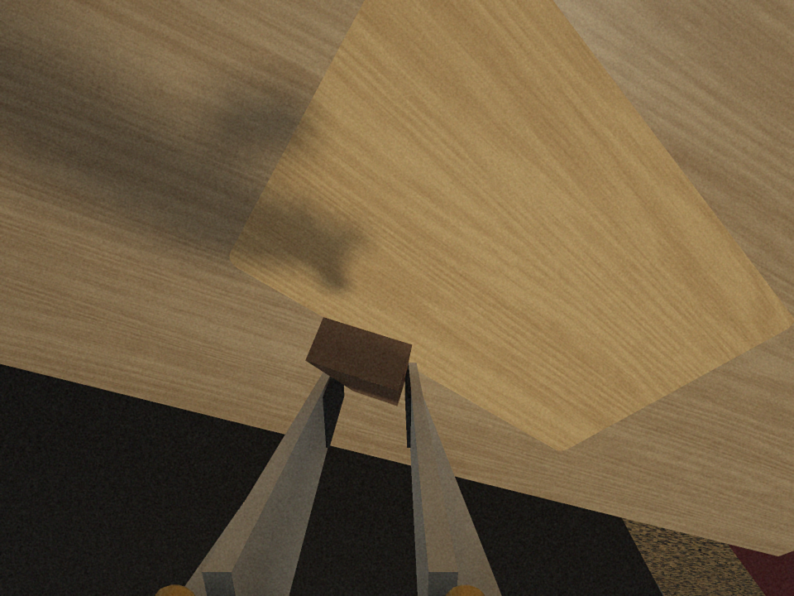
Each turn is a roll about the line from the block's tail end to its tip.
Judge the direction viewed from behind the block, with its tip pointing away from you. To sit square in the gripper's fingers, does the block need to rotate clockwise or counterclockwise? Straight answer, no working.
Counterclockwise
